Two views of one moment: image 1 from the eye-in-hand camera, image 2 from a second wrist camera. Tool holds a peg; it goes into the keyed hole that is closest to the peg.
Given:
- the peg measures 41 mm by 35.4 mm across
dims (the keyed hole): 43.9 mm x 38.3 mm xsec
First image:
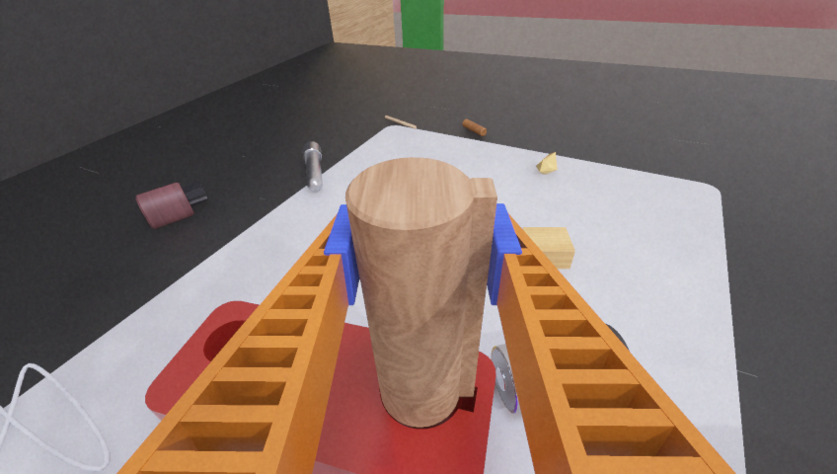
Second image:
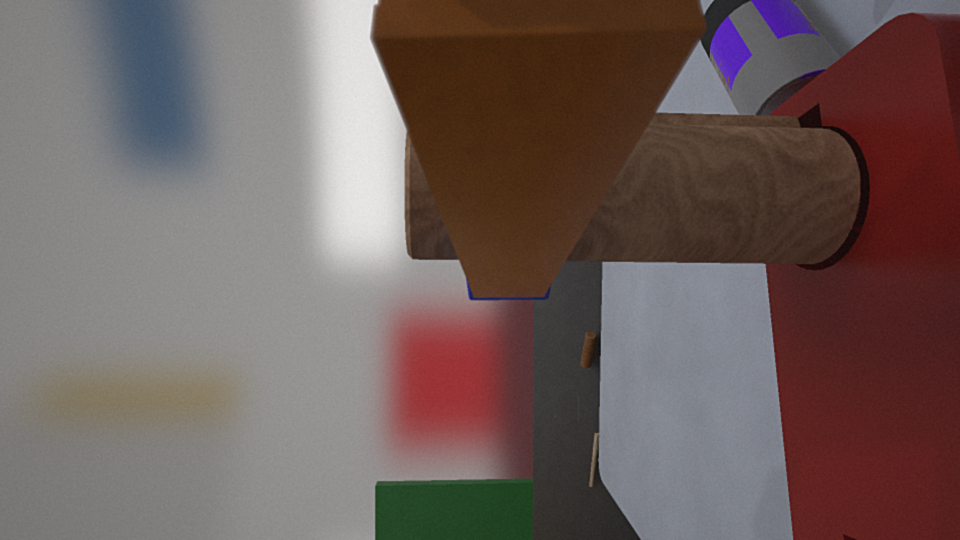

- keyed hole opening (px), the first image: [421, 386]
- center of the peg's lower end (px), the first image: [419, 388]
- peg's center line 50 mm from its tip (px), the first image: [416, 318]
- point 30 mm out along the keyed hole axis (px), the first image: [419, 348]
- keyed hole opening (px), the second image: [814, 199]
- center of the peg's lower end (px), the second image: [814, 197]
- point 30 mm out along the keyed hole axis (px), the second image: [706, 197]
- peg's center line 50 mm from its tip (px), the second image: [628, 194]
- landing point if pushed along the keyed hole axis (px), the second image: [819, 197]
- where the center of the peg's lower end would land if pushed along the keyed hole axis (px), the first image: [420, 390]
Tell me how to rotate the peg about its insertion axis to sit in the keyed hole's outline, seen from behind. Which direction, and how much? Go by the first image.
Clockwise, 14.8 degrees
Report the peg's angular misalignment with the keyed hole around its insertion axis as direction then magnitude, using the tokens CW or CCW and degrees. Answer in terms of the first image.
CCW 14.8
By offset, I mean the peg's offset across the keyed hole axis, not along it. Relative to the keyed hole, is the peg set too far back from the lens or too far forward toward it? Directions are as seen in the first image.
Too far forward toward the lens, 1.7 mm.
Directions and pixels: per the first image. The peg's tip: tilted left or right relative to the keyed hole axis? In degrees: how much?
left, 0.3°
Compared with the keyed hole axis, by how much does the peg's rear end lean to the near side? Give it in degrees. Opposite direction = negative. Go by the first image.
0.1
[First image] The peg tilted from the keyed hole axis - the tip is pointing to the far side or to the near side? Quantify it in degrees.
far side, 0.1°
